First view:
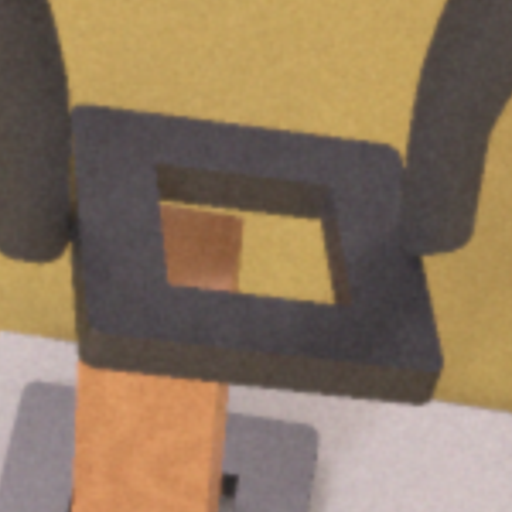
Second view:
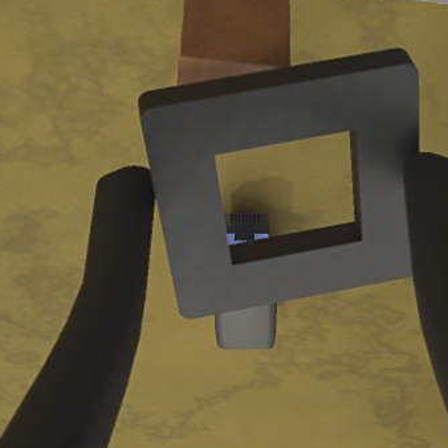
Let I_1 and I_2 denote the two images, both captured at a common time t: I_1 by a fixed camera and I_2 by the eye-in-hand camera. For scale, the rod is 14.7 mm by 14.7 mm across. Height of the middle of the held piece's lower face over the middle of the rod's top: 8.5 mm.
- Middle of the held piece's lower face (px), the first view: (241, 269)
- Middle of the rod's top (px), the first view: (163, 262)
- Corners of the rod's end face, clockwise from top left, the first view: (106, 195), (244, 217), (221, 331), (79, 308)
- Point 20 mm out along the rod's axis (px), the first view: (170, 141)
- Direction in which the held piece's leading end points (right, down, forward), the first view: [-0.25, 0.83, 0.49]
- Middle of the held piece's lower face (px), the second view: (285, 180)
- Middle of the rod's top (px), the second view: (229, 101)
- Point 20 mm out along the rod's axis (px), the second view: (224, 213)
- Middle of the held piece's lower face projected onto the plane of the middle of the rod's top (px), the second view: (285, 135)
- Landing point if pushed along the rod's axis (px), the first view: (236, 318)

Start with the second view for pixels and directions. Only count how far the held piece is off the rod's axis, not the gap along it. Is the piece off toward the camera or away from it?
away

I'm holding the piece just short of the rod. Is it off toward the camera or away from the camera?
It's off away from the camera.

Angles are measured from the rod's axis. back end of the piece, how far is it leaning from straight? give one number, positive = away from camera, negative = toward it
-14°

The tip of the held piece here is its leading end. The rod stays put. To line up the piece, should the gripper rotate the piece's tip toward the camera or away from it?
Rotate the tip 14° toward the camera.

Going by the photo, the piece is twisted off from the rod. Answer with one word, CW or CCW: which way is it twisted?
CCW

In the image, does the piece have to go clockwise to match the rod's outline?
Yes.

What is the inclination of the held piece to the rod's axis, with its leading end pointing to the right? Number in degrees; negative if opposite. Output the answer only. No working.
-10

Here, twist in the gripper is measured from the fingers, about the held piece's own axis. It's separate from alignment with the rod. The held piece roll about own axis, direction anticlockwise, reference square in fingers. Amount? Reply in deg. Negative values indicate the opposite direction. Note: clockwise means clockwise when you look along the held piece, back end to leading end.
1

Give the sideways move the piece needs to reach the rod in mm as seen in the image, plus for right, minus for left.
-7.9 mm

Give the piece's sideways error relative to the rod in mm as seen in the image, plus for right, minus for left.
+7.9 mm

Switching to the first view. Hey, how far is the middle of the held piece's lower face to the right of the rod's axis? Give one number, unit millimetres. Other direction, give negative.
8.0
